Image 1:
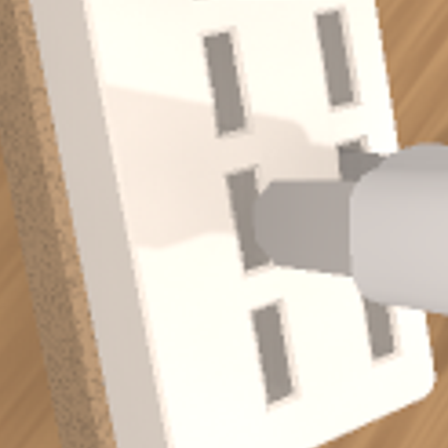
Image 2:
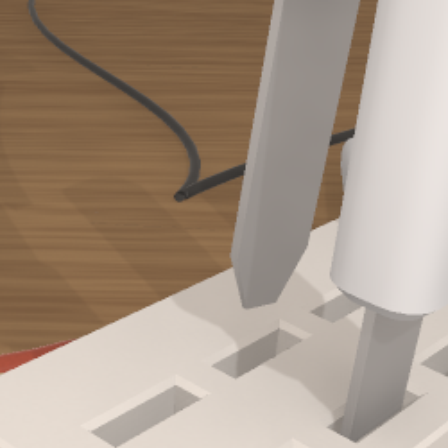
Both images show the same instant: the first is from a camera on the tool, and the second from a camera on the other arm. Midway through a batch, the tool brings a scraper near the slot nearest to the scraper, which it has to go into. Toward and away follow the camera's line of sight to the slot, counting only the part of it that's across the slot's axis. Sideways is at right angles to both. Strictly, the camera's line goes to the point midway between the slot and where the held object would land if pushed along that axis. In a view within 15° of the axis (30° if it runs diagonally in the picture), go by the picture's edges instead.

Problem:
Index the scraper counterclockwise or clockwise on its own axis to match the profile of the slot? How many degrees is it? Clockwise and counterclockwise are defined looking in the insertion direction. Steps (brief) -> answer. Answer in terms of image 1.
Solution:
Across its tip, its midline runs from [255, 202] to [256, 238]
Matched to the slot, that would run from [252, 203] to [259, 238]
So it's rolled about 10° clockwise
Answer: counterclockwise, 10°

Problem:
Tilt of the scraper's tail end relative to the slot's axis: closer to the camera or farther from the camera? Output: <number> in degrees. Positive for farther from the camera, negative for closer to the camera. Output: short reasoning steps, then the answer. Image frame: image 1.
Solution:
If it were straight, the scraper would be seen about 26° from end-on
It's seen about 24° from end-on
Its tail end leans 26 - 24 = 2° closer to the camera, so its tip points farther from the camera
Answer: -2

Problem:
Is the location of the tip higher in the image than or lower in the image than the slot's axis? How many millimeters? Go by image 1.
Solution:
higher, 0.2 mm

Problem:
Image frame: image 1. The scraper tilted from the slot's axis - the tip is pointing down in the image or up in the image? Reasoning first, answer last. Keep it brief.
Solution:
Tip at [256, 220]
50 mm back along its center line: [425, 234]
If it were straight, that would be at [430, 268]
The difference has a component of 30.7 px up in the image
At about 8.16 px/mm, that's 30.7 / 8.16 = 3.8 mm
Its tail end leans asin(3.8 / 50) = 4° that way, so its tip points down in the image
Answer: down

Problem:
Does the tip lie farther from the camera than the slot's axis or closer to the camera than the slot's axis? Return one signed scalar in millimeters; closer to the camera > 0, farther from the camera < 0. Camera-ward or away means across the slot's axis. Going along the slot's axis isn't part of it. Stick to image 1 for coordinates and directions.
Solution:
2.0

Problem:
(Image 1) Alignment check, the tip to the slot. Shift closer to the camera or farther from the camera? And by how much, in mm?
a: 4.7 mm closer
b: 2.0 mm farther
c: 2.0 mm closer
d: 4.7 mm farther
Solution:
b

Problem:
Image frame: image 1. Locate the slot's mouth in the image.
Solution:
[251, 220]

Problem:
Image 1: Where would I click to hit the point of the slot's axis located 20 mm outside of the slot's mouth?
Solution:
[310, 236]

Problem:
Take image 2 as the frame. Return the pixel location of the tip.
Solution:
[259, 304]

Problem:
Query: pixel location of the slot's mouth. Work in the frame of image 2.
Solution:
[258, 347]

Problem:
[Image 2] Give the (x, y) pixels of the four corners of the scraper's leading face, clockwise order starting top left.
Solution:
[242, 307], [272, 300], [275, 302], [246, 309]

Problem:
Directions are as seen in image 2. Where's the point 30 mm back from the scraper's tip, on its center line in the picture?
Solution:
[301, 85]

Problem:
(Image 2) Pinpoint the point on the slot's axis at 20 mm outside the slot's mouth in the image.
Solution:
[277, 214]

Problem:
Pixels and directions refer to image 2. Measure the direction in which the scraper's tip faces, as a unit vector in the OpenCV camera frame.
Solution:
[-0.14, 0.84, 0.52]

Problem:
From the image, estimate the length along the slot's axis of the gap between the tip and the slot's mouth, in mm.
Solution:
5.6 mm

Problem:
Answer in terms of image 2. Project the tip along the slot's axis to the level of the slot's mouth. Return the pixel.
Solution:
[254, 339]

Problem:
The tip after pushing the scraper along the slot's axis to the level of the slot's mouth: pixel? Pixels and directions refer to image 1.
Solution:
[240, 216]

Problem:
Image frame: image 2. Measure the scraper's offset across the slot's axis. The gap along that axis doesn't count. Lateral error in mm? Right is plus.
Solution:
-0.7 mm

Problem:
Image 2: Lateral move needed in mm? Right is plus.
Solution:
0.7 mm
